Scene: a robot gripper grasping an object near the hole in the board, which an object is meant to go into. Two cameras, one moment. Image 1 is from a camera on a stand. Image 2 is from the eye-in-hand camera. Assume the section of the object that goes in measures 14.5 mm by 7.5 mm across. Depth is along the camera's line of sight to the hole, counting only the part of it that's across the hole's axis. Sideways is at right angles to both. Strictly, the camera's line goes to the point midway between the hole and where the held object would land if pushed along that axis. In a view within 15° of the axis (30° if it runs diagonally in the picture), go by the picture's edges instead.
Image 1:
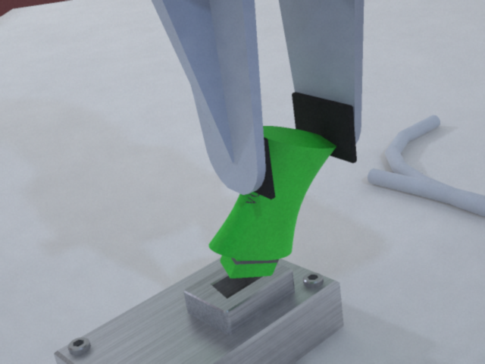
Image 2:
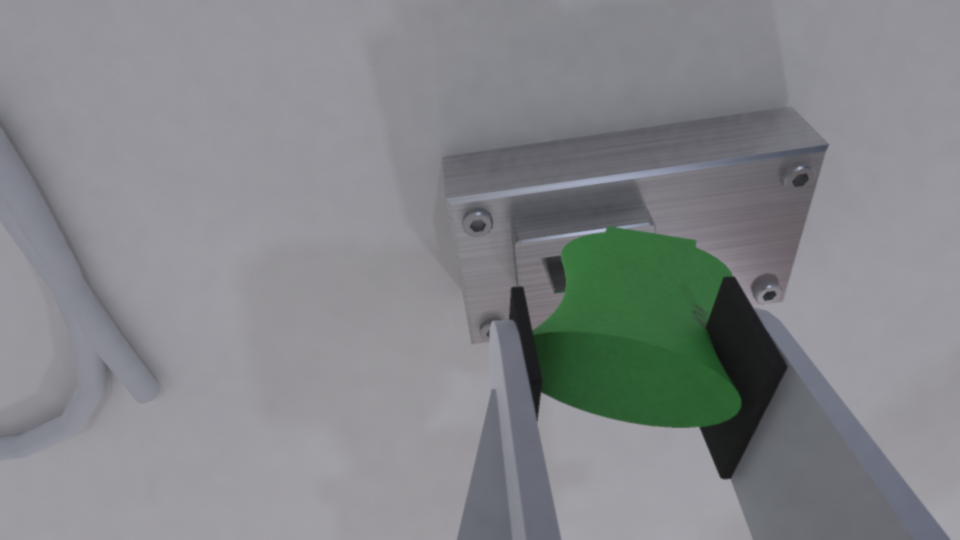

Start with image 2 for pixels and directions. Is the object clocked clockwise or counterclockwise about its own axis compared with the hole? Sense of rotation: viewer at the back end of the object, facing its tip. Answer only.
clockwise
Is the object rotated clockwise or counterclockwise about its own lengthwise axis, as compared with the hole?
clockwise
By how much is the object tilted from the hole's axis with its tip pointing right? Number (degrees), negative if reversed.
+15.3
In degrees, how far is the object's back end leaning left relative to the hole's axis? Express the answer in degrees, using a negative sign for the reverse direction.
+15.3
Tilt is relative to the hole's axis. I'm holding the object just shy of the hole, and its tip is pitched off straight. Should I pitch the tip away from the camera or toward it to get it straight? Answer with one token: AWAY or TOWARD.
TOWARD
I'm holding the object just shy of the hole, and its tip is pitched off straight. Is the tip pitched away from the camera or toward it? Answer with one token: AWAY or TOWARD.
AWAY
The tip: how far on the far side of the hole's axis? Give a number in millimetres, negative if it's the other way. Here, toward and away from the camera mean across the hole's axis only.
-10.4
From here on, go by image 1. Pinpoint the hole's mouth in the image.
[238, 279]
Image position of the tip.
[243, 269]
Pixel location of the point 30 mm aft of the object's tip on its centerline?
[283, 168]
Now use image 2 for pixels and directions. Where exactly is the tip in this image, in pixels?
[647, 252]
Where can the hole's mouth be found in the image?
[585, 271]
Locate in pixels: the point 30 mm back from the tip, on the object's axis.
[626, 342]
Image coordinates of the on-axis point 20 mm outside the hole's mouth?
[609, 345]
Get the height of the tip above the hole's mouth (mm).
12.0 mm
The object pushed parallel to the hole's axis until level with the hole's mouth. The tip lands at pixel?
[629, 211]
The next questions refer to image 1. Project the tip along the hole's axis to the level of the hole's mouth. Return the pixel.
[249, 307]
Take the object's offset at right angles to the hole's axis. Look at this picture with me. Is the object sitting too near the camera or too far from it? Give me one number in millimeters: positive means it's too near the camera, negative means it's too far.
+15.5 mm
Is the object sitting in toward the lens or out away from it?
in
